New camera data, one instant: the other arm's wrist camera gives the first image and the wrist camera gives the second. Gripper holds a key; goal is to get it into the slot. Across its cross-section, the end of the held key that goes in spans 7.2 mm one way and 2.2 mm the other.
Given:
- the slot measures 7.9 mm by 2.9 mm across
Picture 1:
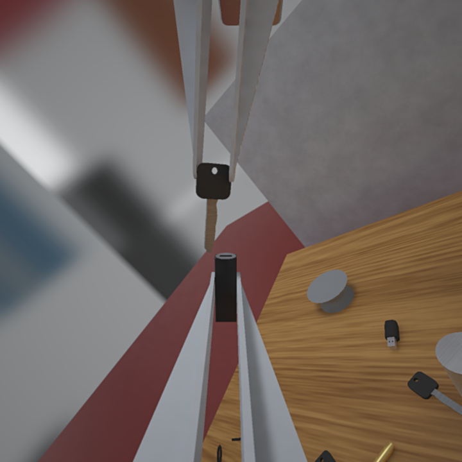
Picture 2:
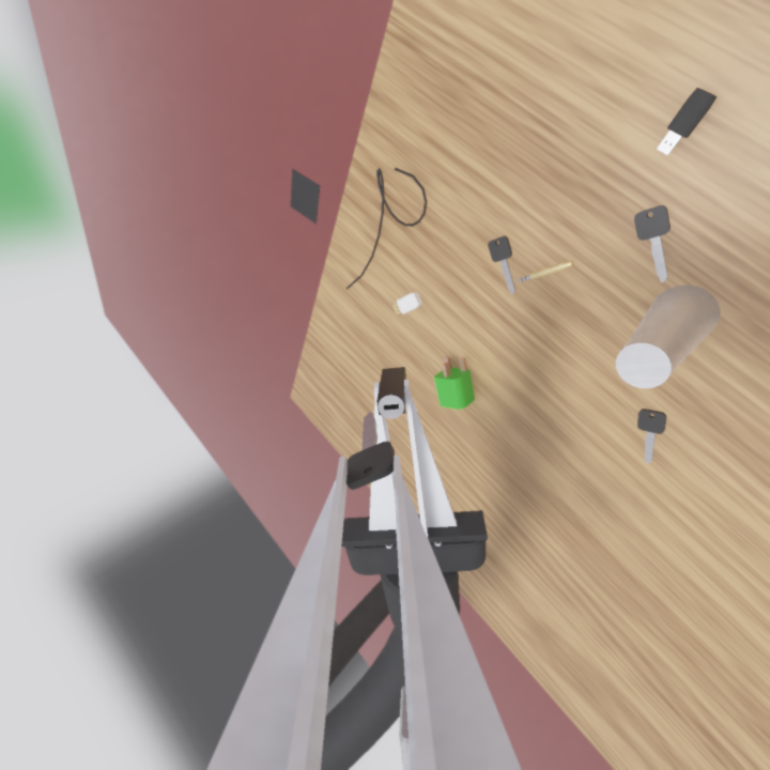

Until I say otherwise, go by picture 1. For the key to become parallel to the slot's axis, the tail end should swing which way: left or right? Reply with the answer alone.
left
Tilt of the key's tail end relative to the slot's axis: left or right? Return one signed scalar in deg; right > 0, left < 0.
4
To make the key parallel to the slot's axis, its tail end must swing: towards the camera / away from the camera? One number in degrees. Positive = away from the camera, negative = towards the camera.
1
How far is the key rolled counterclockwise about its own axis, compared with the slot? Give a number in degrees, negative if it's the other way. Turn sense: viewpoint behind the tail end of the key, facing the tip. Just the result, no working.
19
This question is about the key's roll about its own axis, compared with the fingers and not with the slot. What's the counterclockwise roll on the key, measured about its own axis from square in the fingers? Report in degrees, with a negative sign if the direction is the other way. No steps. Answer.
25
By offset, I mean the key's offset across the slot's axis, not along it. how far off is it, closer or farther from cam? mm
closer, 1.0 mm
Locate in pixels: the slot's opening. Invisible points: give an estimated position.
[225, 255]
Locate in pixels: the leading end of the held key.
[209, 252]
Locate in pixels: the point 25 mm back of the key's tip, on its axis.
[212, 213]
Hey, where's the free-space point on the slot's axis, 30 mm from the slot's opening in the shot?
[225, 209]
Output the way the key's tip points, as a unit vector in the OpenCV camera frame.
[-0.08, 0.97, 0.22]
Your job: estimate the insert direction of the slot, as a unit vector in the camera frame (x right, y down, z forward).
[0.00, 0.98, 0.20]
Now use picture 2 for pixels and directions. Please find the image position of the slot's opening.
[391, 407]
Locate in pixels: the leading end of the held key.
[371, 414]
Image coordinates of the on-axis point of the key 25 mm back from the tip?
[370, 439]
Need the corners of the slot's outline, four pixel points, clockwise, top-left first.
[383, 405], [398, 403], [399, 409], [383, 410]
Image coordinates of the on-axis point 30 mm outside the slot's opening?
[388, 436]
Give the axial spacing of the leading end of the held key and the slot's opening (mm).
2.9
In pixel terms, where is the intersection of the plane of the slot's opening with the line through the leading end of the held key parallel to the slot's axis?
[371, 411]
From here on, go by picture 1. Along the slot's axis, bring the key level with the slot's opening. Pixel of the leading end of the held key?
[209, 256]
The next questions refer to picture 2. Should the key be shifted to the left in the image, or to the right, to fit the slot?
It should be shifted to the right.
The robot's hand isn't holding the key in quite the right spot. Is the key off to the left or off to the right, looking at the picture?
It's off to the left.
